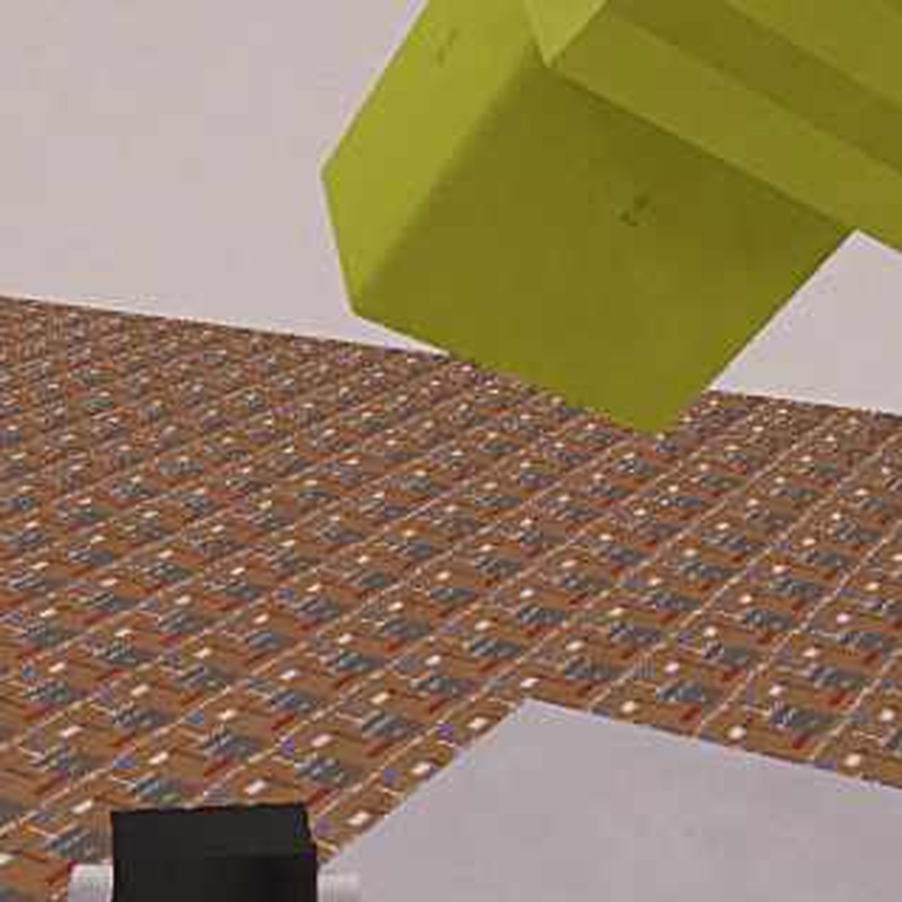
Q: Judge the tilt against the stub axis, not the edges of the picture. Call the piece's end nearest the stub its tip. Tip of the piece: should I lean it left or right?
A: Right.
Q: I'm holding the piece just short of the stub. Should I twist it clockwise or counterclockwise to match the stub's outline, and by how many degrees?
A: Clockwise, 4 degrees.
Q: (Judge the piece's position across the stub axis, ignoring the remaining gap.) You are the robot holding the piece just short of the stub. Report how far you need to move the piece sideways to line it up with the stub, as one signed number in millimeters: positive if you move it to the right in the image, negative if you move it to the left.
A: -10 mm
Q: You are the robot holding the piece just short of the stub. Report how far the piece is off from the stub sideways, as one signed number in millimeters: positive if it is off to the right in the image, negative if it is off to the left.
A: +10 mm
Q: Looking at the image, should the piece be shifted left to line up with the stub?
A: Yes
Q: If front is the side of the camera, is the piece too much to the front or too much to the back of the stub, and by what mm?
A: Too much to the back, 3 mm.
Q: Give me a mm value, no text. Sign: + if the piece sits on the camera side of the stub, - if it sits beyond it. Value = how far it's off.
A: -3
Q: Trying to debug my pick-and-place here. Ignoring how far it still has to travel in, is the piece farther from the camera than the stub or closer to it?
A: Farther
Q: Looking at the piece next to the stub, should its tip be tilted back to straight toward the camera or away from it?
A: Its tip should be tilted back toward the camera.
